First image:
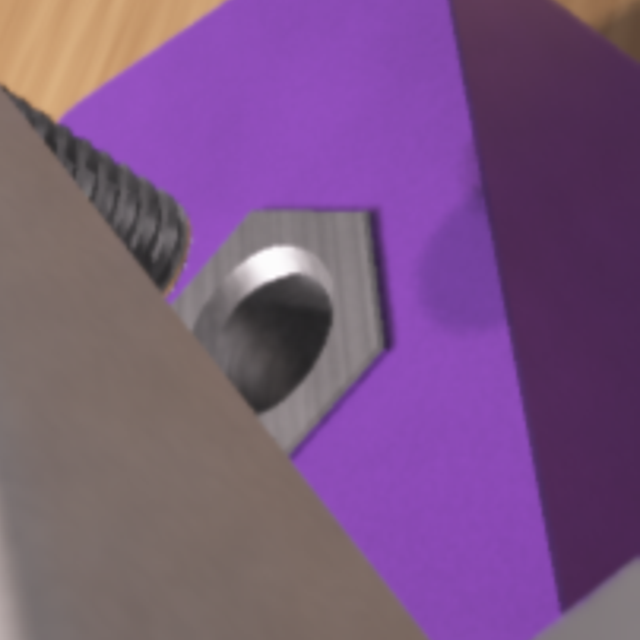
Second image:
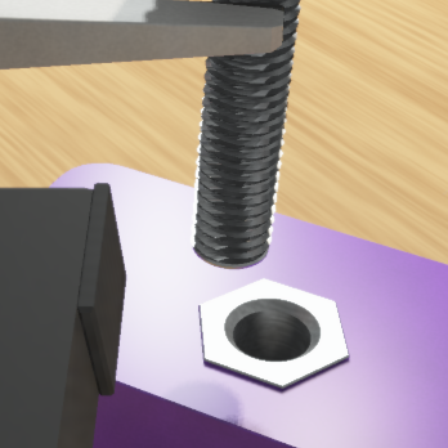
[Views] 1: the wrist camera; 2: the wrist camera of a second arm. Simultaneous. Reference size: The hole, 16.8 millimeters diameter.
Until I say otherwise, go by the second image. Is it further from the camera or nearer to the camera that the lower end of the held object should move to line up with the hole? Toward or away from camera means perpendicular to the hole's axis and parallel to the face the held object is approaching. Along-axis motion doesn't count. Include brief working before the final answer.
The second image: tip at (229, 247), hole at (272, 328)
The first image: tip at (137, 268), hole at (256, 333)
Let g be the gap along the axis, d the offset away from the second image's camera, and s the offset to the right in the second image
s ≈ -9.9 mm
In the second image it looks 15.3 mm out along the axis: 0.76 g + 0.65 d + 0.02 s = 15.3
In the first image it looks 1.1 mm across the axis (down is positive): 0.94 d - 0.34 s = 1.1
Solving: g = 22.5 mm, d = -2.4 mm
Answer: Further
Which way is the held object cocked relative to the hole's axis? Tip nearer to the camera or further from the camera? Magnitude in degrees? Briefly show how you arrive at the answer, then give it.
If it were straight, the held object would be seen about 53° from end-on
It's seen about 54° from end-on
Its back end leans 54 - 53 = 1° further from the camera, so its tip points nearer to the camera
Answer: 1 degree nearer
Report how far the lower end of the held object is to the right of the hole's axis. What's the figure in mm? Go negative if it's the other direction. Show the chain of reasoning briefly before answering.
Tip at (229, 247), hole at (272, 328)
Gap along the axis ≈ 22.6 mm
Pushed straight in, it lands at (225, 333)
Its miss has a component of 46.9 px to the left
Scale that way ≈ 4.72 px/mm
Offset = 46.9 / 4.72 = 9.9 mm
Answer: -9.9
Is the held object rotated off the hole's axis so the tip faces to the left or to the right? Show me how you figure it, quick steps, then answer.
Tip at (229, 247)
50 mm back along its center line: (254, 13)
If it were straight, that would be at (242, 14)
The difference has a component of 11.3 px to the right
At about 5.82 px/mm, that's 11.3 / 5.82 = 1.9 mm
Its back end leans asin(1.9 / 50) = 2° that way, so its tip points to the left
Answer: Left
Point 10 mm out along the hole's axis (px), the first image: (187, 288)
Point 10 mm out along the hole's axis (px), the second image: (275, 292)
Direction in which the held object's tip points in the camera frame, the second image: [-0.09, 0.80, 0.59]
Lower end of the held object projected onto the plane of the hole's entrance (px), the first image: (305, 377)
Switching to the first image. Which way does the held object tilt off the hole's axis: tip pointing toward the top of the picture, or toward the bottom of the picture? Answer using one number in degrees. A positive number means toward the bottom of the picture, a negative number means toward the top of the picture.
0
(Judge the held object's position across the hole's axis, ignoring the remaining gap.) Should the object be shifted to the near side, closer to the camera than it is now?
No
